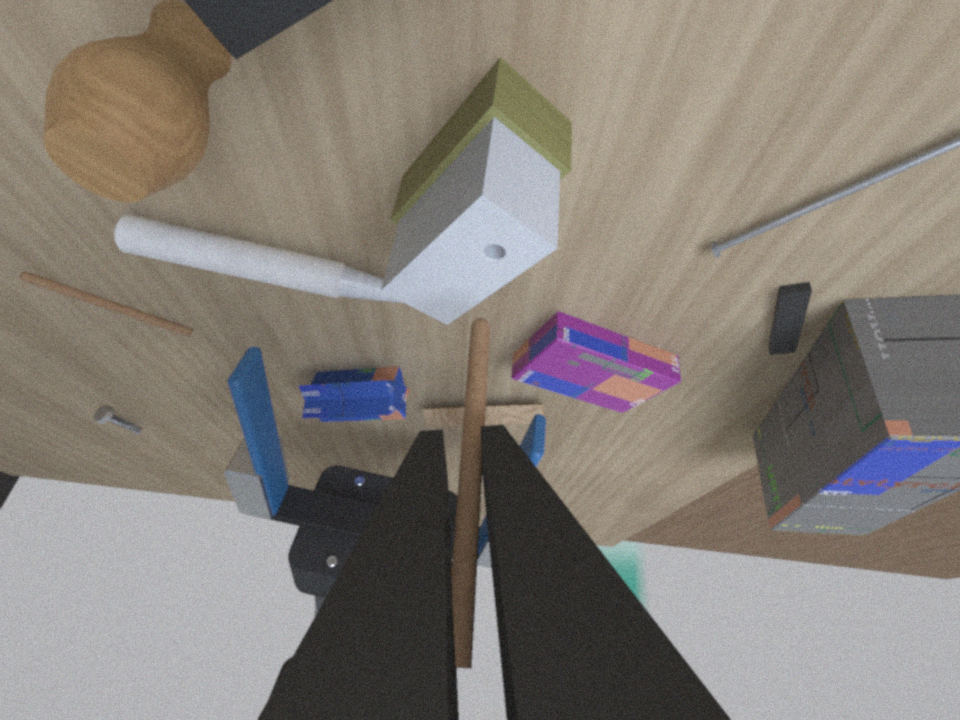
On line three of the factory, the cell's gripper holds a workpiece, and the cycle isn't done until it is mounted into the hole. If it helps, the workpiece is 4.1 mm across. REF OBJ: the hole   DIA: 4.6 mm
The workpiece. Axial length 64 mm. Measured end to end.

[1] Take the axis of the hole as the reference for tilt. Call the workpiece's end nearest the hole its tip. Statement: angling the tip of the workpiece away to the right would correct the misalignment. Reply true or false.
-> true

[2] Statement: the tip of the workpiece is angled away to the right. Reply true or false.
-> false

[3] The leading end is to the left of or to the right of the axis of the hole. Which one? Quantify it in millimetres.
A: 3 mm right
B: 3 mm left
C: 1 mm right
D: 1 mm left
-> D

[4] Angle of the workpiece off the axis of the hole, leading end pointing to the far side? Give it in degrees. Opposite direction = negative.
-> +1.3

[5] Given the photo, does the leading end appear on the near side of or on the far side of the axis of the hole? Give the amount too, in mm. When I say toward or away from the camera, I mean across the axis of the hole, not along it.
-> 10 mm to the far side

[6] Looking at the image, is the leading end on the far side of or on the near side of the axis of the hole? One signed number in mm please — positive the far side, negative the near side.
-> +10

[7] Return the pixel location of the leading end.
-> (481,320)

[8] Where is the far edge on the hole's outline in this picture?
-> (493,260)

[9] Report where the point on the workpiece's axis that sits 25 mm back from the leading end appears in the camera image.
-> (473,426)

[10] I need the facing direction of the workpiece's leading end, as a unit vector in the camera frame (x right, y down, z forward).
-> [0.05, -0.85, 0.52]

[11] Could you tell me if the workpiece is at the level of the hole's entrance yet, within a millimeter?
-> no

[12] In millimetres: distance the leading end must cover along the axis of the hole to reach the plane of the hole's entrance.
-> 11 mm

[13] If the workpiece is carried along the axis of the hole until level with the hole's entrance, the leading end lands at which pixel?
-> (485,281)

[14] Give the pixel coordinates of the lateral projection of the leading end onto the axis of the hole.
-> (489,292)

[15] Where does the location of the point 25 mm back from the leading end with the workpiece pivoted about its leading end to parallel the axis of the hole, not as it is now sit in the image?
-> (467,427)
